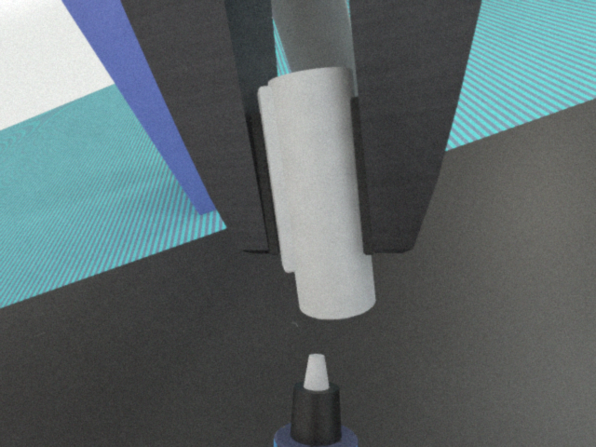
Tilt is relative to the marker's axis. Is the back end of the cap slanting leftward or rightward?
It slants leftward.
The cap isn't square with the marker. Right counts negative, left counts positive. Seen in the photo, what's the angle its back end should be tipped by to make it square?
-7.2°
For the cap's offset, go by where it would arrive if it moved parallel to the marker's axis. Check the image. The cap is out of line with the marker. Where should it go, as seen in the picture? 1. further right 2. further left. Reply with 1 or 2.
2
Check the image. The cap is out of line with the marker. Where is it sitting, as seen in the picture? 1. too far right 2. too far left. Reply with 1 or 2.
1
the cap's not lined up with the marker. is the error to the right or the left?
to the right
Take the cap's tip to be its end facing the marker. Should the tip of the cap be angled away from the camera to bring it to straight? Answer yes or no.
no
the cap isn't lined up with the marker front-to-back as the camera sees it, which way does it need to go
back, away from the camera
